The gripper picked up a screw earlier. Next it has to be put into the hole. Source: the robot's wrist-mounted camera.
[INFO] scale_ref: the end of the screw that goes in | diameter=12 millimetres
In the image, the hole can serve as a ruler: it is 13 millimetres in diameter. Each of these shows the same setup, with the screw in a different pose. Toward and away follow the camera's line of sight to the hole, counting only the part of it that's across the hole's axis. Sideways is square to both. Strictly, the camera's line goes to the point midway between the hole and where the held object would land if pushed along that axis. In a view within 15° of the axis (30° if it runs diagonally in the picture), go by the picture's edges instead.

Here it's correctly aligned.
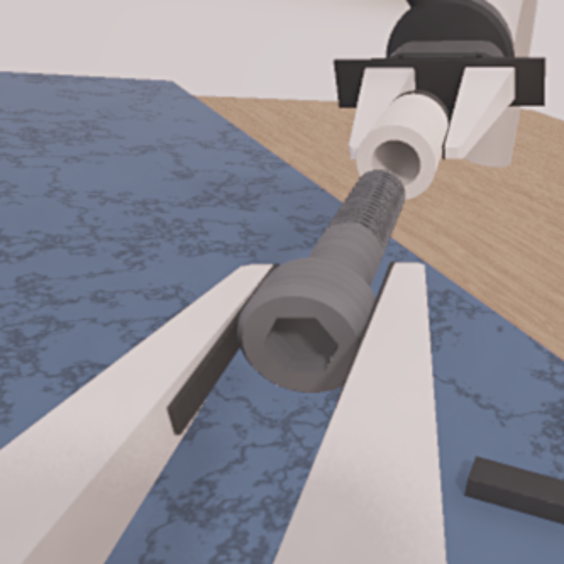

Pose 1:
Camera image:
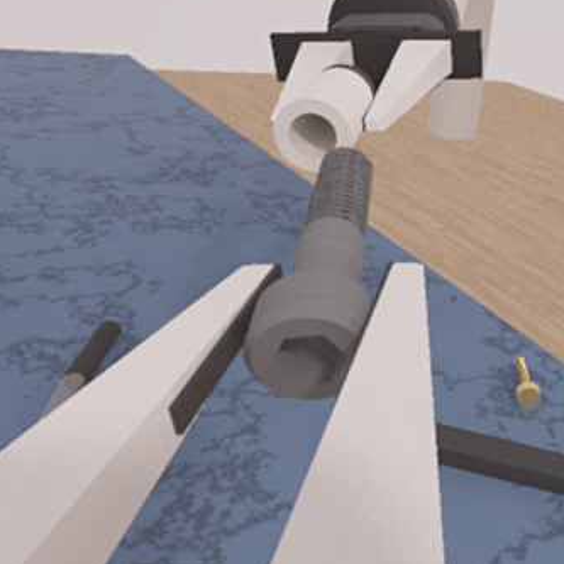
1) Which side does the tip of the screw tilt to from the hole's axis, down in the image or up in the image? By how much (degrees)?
up, 6°
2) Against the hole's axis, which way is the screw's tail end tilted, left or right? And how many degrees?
right, 5°
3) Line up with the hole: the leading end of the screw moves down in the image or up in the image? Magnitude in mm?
down, 2.1 mm
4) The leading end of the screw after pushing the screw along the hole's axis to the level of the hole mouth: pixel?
x=369, y=128
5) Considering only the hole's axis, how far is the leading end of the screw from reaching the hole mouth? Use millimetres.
30.3 mm

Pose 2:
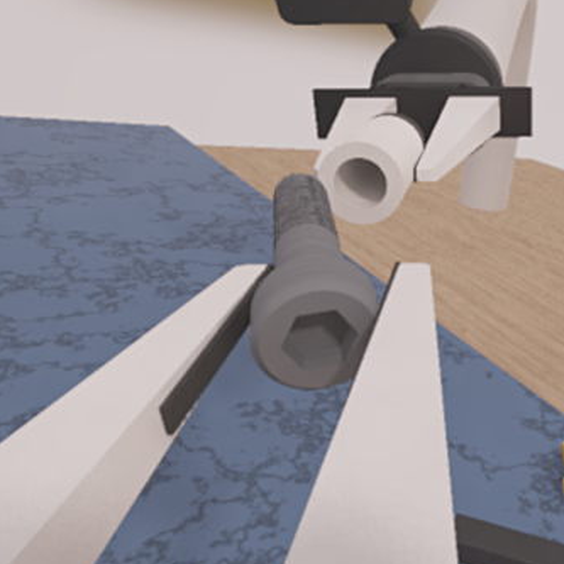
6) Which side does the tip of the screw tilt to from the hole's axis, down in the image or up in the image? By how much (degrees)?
up, 4°
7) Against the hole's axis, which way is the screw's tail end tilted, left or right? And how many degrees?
right, 20°
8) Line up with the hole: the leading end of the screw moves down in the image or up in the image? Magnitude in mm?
up, 0.4 mm
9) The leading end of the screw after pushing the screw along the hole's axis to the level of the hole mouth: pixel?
x=313, y=185
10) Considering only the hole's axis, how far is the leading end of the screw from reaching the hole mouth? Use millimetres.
9.6 mm

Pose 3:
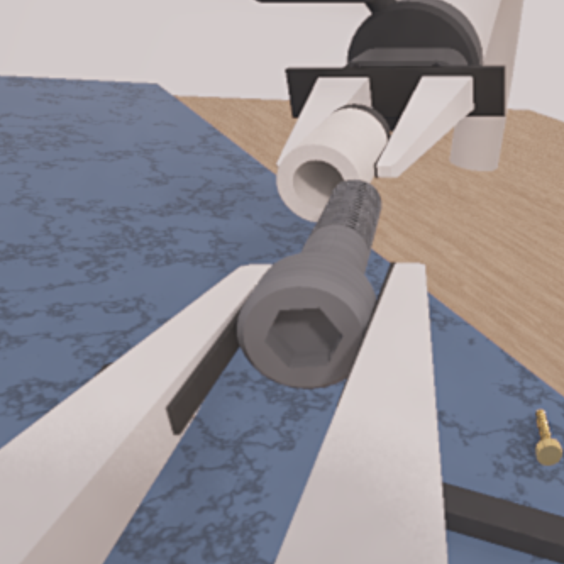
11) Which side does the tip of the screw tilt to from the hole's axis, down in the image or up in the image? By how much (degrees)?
down, 3°
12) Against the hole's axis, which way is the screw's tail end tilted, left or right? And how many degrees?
right, 6°
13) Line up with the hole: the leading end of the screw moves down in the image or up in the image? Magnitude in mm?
up, 0.4 mm
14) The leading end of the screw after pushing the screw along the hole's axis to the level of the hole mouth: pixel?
x=366, y=185
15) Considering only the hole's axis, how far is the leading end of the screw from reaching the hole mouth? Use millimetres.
11.0 mm

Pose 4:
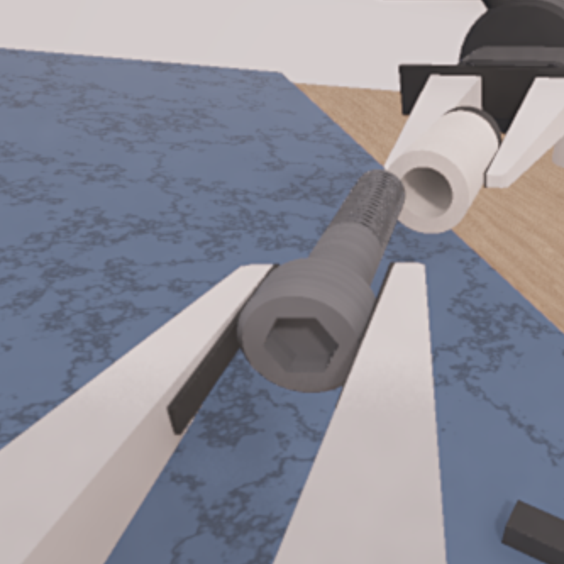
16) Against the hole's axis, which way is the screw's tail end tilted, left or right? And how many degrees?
right, 10°
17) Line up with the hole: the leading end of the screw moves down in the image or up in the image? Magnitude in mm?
down, 0.5 mm
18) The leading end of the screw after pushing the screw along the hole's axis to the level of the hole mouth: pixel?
x=385, y=188
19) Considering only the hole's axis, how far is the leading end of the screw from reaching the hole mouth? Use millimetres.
2.8 mm

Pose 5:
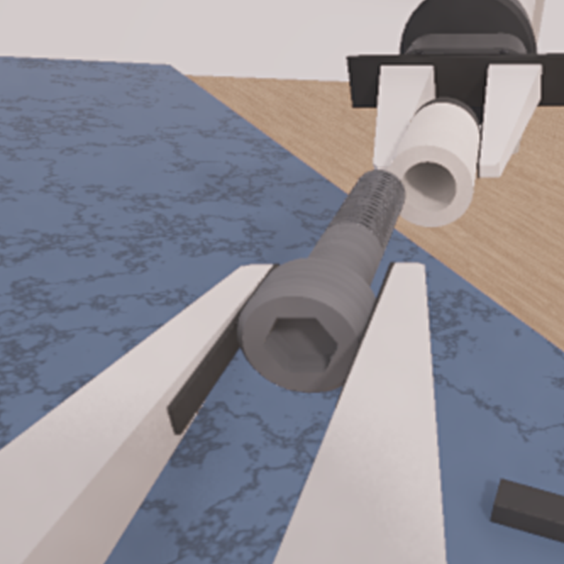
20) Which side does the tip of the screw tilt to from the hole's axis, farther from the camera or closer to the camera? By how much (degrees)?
farther, 2°
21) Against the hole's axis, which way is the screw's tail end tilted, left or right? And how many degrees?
left, 1°
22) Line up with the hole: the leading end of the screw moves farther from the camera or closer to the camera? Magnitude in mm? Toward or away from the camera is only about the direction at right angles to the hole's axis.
closer, 4.5 mm
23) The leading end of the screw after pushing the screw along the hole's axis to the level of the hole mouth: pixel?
x=382, y=188
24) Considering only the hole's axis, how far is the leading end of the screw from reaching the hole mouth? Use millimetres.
2.5 mm

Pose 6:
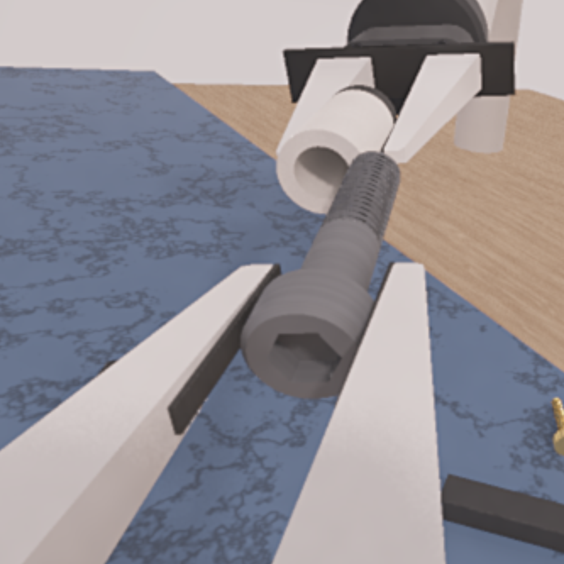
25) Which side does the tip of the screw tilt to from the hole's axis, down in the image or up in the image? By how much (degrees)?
up, 5°
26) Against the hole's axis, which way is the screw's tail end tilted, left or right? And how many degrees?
right, 1°
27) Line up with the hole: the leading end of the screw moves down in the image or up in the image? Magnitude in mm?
down, 0.3 mm
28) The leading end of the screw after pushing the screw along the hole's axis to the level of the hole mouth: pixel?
x=376, y=171
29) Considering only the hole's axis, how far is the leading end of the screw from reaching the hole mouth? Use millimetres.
1.3 mm
